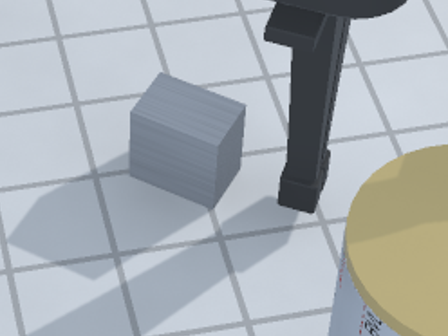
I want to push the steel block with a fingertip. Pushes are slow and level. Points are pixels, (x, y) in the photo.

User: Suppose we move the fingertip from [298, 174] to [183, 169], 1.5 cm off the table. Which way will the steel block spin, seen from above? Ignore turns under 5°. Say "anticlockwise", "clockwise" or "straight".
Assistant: clockwise
